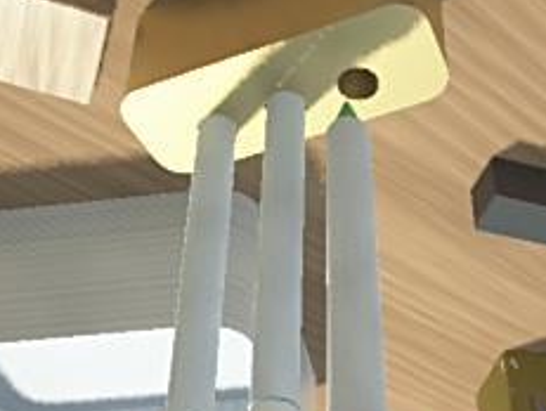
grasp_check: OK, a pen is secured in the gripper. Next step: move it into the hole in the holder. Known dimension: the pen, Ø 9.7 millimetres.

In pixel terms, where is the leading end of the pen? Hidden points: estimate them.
[346, 102]
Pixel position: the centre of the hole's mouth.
[358, 84]
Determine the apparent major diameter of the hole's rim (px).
43
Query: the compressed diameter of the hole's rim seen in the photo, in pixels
33
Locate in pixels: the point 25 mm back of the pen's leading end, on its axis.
[348, 168]
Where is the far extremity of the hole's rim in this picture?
[358, 100]
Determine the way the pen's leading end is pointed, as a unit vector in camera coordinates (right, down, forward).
[-0.03, -0.73, 0.69]
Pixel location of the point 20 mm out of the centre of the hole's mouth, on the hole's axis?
[359, 144]
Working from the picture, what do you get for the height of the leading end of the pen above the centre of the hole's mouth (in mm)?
9.9
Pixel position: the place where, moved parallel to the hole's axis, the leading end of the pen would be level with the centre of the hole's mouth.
[346, 72]
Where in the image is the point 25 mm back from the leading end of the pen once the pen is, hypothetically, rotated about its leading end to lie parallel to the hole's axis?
[347, 183]
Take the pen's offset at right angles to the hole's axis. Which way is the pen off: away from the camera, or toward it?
toward
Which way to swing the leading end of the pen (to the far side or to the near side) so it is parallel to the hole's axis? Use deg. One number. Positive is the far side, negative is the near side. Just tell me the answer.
-9
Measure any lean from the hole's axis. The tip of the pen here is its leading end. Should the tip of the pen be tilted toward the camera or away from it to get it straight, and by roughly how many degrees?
Toward the camera, 9°
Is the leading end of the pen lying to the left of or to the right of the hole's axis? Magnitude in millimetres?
2.8 mm left
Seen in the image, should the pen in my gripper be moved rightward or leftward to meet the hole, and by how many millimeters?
Rightward, 2.8 mm
